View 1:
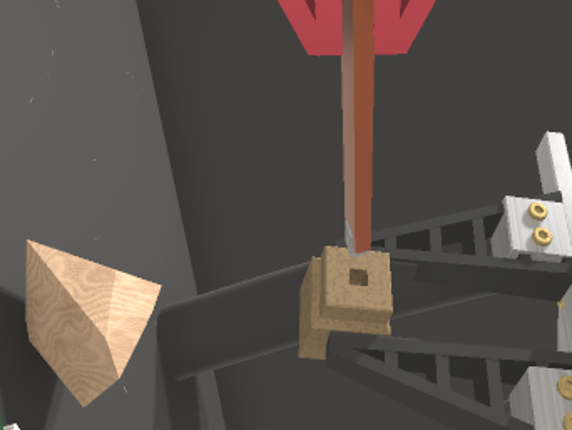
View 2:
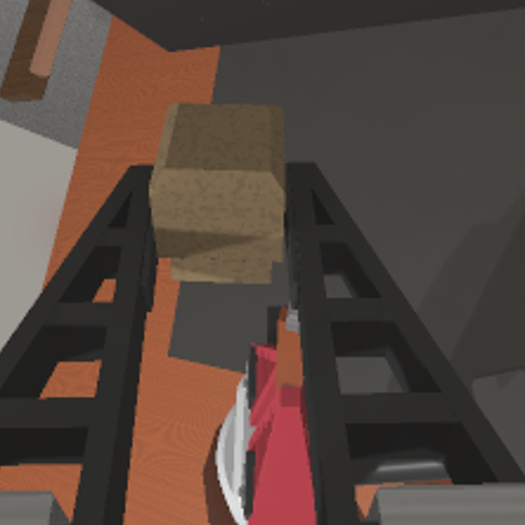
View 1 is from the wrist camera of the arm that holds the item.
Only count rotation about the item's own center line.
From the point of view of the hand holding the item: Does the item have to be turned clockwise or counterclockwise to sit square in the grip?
clockwise
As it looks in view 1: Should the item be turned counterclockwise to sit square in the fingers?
no
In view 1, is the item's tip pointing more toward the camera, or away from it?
away
